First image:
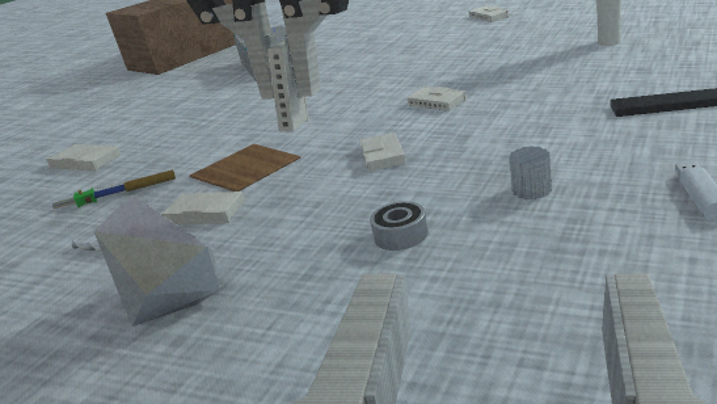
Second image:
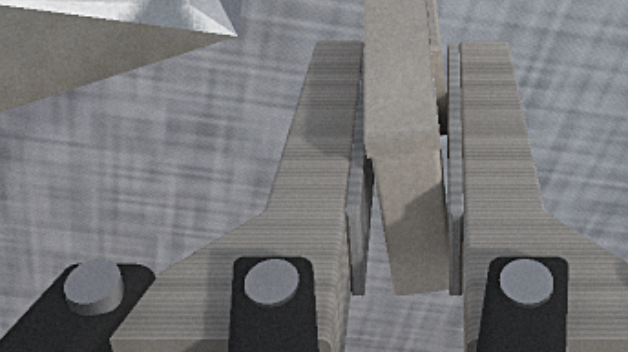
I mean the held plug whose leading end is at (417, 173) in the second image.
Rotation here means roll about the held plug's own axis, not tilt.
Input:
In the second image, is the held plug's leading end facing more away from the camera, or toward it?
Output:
away
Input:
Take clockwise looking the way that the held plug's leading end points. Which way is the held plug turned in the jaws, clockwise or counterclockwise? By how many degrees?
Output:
counterclockwise, 4°
